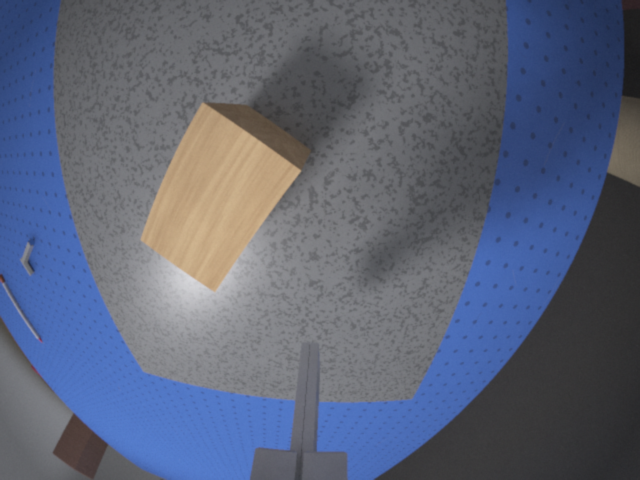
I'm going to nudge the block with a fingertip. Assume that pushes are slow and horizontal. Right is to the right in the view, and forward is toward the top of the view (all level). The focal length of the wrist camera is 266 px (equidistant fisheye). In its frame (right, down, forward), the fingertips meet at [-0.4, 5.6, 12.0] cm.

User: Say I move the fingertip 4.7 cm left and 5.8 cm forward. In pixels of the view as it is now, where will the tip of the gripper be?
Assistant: [189, 248]

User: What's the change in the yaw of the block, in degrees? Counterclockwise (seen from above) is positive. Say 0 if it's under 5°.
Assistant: -35

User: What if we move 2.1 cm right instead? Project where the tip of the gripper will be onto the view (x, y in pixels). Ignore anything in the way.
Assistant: [355, 356]

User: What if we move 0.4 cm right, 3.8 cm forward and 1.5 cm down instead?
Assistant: [320, 274]

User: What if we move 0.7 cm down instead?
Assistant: [312, 345]

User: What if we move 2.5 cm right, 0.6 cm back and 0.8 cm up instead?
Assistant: [363, 375]

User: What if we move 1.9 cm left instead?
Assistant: [272, 353]

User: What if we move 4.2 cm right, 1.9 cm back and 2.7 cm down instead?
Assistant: [383, 341]

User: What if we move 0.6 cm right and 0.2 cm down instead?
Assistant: [323, 353]
